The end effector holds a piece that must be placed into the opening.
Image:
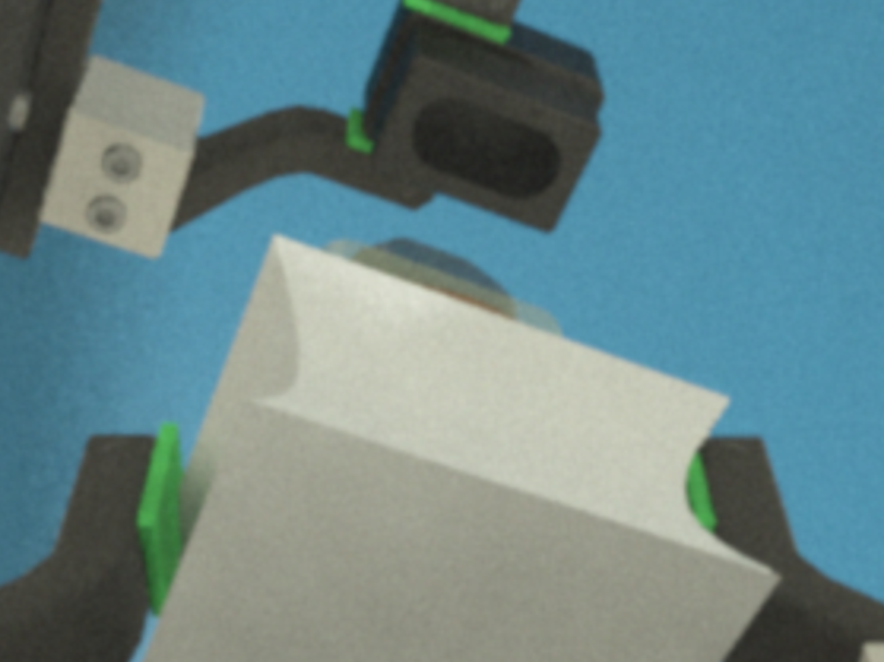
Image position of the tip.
(429, 270)
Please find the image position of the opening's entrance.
(486, 150)
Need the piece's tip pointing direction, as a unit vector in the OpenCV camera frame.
[0.00, -0.61, 0.79]
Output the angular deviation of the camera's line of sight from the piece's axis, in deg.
28°
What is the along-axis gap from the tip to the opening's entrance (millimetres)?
37.9 mm
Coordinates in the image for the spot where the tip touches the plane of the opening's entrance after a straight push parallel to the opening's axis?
(425, 128)
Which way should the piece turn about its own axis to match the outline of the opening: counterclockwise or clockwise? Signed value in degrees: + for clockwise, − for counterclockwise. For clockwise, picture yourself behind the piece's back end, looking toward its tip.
0
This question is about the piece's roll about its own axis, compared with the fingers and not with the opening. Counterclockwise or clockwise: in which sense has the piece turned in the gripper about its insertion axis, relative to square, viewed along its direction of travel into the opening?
Clockwise
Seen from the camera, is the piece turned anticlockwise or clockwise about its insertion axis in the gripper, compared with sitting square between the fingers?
Clockwise
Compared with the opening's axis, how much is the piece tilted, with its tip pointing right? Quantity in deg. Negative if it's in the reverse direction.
1
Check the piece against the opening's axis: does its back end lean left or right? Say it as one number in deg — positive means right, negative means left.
-1
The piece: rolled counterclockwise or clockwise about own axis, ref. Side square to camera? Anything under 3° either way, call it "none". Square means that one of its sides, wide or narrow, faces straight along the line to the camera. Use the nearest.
clockwise
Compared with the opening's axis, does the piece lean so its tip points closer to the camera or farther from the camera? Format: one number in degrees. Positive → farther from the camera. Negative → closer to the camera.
0
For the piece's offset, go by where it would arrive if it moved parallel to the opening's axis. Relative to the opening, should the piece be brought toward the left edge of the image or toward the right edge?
It should be brought toward the right edge.
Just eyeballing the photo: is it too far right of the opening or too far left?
It's too far left.
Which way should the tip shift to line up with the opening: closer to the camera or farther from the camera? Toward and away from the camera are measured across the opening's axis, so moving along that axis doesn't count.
farther
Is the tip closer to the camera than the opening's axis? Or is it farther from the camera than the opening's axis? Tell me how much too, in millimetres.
closer, 3.5 mm
